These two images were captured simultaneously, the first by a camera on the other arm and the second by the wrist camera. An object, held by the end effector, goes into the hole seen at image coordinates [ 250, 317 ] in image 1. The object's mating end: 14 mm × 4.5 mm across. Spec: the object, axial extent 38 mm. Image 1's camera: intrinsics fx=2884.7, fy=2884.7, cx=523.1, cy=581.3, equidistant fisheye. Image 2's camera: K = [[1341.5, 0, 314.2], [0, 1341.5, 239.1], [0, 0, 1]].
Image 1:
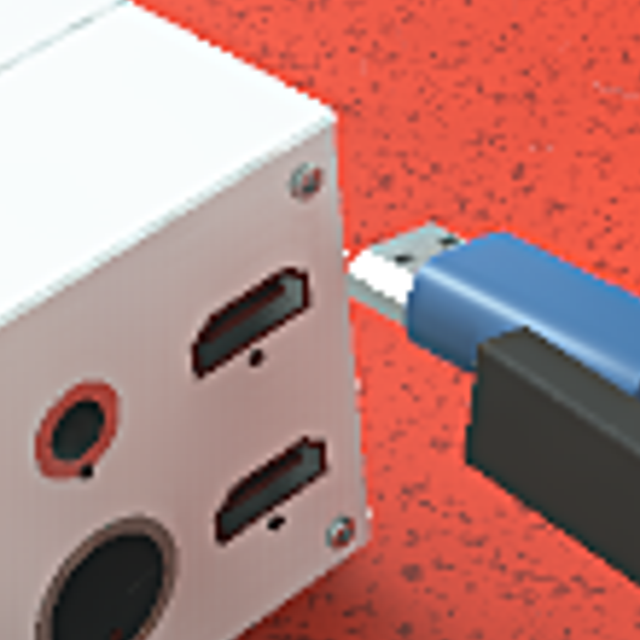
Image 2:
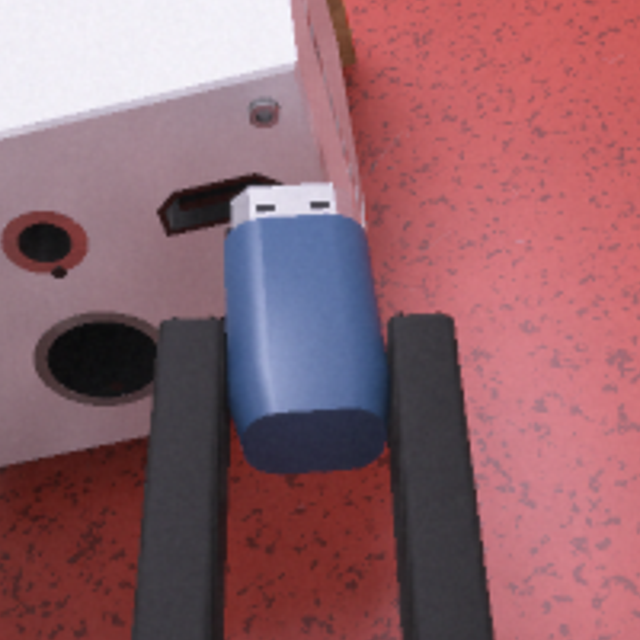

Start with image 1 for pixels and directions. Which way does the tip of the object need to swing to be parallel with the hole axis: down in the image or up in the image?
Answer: Up
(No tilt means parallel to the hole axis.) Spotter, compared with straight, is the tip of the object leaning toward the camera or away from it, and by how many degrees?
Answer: Away from the camera, 2.3°
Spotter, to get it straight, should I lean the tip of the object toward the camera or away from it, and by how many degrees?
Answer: Toward the camera, 2.3°
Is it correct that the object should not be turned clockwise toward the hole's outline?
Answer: Yes
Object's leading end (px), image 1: (395, 255)
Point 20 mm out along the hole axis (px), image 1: (384, 399)
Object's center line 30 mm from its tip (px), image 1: (614, 366)
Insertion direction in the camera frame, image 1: [-0.73, -0.46, 0.51]
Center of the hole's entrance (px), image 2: (221, 202)
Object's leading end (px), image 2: (290, 199)
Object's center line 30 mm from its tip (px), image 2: (308, 383)
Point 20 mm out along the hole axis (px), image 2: (226, 314)
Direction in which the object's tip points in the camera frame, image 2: [-0.07, -0.64, 0.77]
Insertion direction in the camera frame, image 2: [-0.08, -0.68, 0.73]
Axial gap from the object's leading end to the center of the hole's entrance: 11.8 mm
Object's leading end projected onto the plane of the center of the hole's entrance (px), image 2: (284, 136)
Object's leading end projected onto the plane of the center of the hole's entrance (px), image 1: (316, 209)
